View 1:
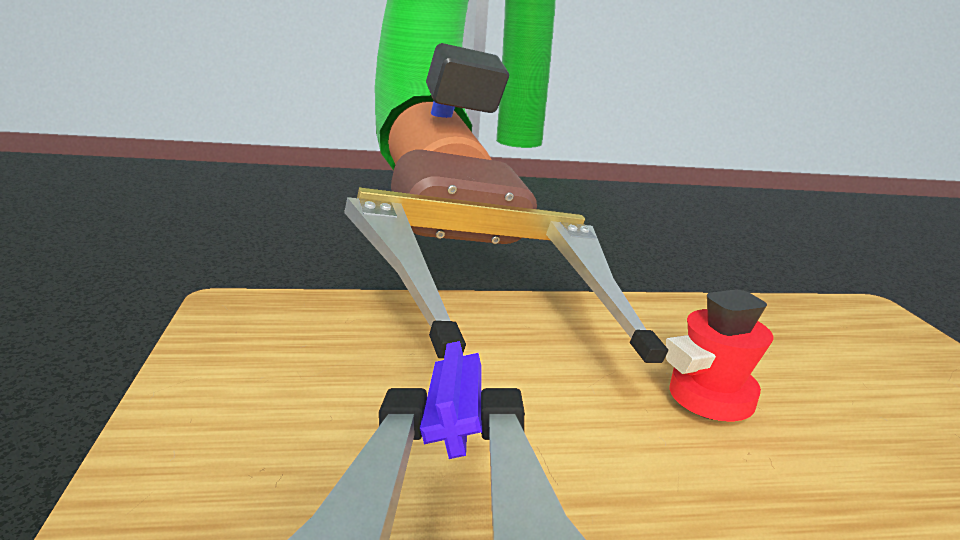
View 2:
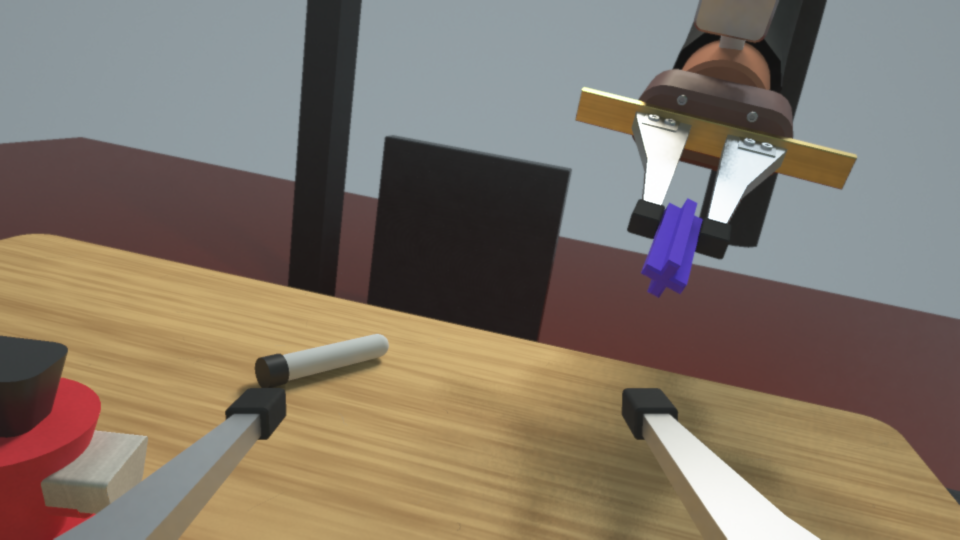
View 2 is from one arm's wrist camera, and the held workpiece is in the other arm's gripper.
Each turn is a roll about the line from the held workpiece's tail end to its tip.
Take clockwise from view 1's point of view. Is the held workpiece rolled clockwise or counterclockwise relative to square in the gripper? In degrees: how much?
counterclockwise, 12°
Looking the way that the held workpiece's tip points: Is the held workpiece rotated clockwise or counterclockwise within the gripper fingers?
counterclockwise
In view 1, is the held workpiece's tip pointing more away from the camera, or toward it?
away
